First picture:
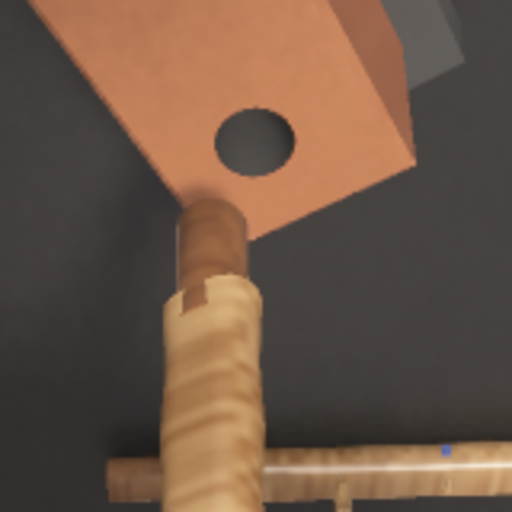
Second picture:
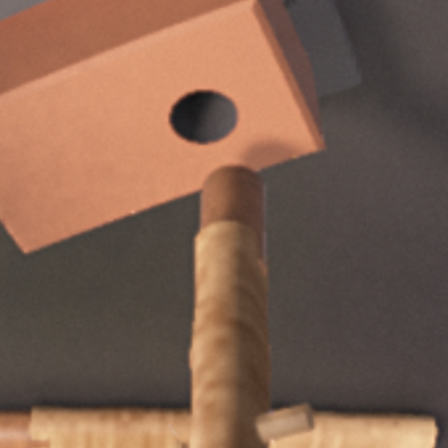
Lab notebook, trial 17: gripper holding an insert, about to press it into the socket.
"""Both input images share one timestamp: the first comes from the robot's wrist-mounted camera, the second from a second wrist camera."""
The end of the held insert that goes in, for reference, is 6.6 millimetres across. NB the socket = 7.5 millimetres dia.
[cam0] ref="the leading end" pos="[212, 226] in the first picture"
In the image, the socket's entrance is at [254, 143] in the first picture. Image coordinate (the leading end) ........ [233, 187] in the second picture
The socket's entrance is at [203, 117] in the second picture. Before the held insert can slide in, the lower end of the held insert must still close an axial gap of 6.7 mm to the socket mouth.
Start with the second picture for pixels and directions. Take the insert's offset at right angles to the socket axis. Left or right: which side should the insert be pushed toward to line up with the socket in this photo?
left

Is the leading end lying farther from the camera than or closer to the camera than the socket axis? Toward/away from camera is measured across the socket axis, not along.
Farther

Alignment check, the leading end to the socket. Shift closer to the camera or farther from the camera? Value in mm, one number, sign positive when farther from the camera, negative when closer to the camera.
-4.6

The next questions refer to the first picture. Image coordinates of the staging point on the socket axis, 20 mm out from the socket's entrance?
[261, 306]

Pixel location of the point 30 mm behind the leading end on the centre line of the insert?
[212, 477]

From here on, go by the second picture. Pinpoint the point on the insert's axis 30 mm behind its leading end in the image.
[231, 398]

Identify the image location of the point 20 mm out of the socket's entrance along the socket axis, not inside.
[210, 237]

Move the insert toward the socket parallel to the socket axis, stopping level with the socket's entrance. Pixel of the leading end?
[230, 149]

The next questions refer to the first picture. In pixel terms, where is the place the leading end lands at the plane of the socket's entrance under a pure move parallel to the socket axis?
[211, 175]

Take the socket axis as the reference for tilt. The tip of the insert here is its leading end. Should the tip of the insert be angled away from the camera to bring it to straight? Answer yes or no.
no
